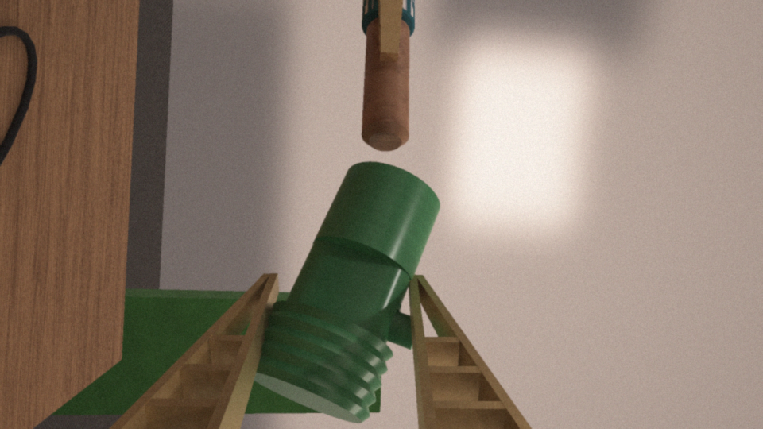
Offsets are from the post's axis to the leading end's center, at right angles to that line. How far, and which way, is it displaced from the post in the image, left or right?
2 mm right
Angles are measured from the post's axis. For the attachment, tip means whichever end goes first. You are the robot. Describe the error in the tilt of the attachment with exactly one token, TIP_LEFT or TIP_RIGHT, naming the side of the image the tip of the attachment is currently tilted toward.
TIP_RIGHT
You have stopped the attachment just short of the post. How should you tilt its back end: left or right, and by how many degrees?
Right, 19.7°
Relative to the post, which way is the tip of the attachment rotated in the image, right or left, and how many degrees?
Right, 19.7 degrees
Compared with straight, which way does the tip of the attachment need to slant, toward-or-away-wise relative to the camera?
Away from the camera
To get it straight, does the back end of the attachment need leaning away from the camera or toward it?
Toward the camera
